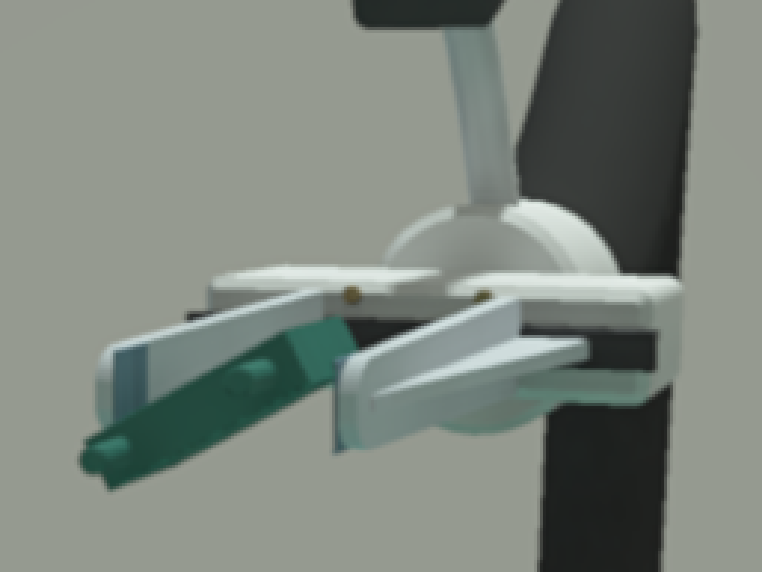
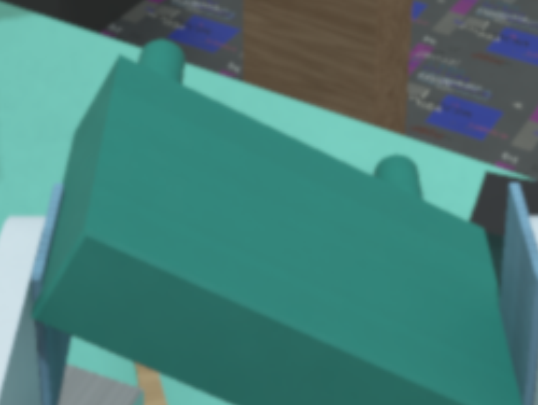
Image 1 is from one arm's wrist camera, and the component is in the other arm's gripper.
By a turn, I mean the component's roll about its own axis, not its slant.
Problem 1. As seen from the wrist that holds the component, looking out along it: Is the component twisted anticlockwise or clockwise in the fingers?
clockwise
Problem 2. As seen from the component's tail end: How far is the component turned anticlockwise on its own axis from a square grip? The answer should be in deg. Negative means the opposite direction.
-29
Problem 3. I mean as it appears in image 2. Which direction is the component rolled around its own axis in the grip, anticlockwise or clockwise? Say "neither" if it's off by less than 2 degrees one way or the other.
clockwise
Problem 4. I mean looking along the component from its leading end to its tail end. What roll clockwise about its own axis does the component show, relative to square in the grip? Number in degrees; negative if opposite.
-29
